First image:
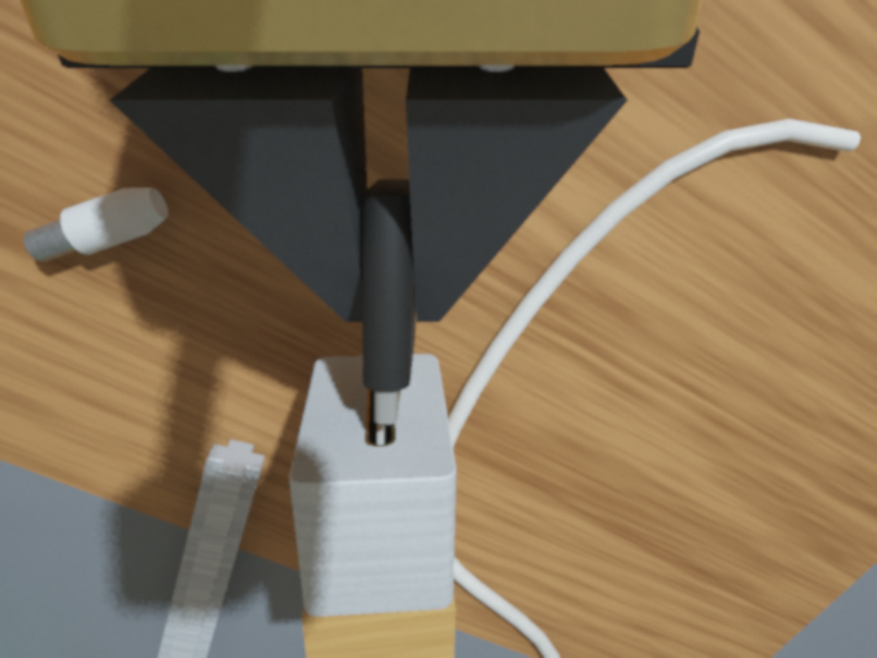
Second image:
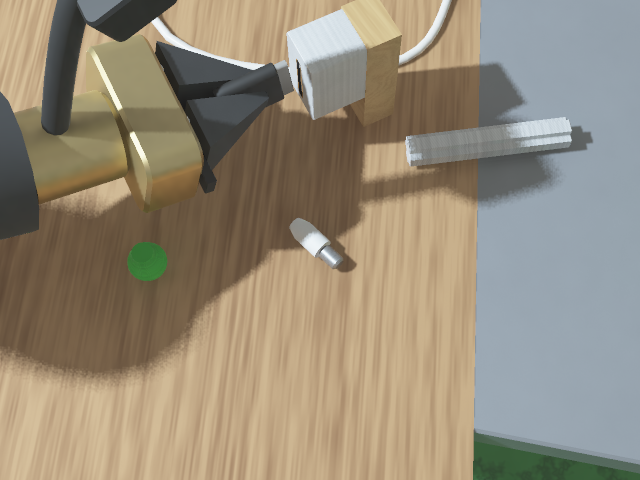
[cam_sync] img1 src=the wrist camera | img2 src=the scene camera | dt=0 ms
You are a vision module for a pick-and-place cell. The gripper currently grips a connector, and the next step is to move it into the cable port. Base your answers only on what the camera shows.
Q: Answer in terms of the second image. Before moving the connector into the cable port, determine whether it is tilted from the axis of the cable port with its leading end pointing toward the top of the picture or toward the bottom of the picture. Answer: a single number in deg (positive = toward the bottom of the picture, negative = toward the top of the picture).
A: -1
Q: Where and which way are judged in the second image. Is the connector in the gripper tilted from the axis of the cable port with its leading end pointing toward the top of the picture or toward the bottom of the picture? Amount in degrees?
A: Up, 1°
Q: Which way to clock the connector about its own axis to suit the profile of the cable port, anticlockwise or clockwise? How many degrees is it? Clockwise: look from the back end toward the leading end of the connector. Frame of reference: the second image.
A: Anticlockwise, 4°
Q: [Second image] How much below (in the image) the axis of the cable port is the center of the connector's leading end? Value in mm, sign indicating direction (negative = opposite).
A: -4.0
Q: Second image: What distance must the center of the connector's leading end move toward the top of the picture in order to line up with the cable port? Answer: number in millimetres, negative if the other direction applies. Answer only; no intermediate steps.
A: -4.0
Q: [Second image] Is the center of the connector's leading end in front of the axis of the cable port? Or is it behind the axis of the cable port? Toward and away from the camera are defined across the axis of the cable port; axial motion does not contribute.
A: In front
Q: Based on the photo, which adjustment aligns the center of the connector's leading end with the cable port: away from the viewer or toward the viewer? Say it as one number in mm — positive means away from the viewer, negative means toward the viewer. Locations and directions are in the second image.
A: 1.8
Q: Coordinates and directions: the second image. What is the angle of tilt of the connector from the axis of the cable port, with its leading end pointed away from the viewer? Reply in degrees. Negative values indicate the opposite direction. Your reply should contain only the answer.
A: -6
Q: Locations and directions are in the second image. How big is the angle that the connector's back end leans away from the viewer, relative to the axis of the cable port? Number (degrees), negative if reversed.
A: 6
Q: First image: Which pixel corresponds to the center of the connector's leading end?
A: (391, 388)
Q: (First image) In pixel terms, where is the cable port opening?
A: (380, 400)
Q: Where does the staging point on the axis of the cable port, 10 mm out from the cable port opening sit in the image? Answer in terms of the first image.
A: (379, 361)
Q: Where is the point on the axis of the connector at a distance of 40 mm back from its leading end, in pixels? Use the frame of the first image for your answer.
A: (393, 207)
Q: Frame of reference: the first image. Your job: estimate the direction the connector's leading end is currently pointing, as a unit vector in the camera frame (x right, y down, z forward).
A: [-0.03, 0.95, 0.32]
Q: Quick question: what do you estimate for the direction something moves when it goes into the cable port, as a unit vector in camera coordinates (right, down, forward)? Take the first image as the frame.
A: [-0.01, 0.91, 0.41]
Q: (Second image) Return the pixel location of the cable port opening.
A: (299, 79)
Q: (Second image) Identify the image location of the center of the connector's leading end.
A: (289, 75)
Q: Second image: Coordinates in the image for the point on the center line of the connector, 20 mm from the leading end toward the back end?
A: (258, 90)
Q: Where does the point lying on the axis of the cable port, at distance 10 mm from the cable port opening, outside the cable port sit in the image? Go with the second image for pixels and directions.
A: (284, 85)
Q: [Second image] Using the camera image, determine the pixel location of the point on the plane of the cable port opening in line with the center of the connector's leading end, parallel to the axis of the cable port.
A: (297, 72)
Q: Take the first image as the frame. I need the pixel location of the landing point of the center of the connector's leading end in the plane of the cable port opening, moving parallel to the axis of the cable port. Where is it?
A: (392, 408)
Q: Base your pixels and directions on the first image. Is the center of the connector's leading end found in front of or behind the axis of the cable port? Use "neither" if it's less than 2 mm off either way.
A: In front
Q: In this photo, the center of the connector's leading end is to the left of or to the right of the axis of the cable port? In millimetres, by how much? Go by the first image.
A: Right, 2.5 mm
